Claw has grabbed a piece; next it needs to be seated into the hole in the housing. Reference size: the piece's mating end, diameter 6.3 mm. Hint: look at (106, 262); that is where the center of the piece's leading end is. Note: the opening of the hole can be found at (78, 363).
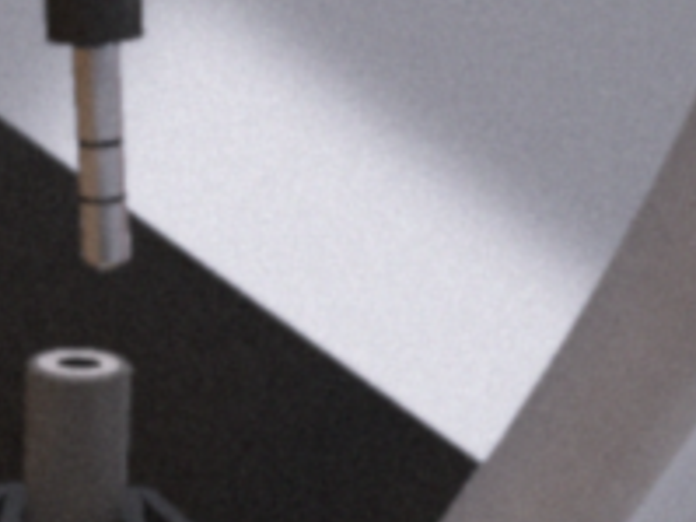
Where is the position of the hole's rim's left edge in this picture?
(55, 362)
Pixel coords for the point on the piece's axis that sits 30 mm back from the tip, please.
(95, 38)
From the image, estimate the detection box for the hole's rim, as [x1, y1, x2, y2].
[55, 356, 101, 370]
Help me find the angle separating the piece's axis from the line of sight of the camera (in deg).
72°
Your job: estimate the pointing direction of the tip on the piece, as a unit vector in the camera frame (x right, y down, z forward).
[0.05, 0.92, 0.39]
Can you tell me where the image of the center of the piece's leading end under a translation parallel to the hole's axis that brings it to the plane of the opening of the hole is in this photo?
(102, 365)
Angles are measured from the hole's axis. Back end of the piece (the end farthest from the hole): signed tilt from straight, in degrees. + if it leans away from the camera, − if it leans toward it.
-6°
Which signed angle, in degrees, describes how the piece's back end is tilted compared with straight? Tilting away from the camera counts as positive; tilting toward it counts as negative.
-6°
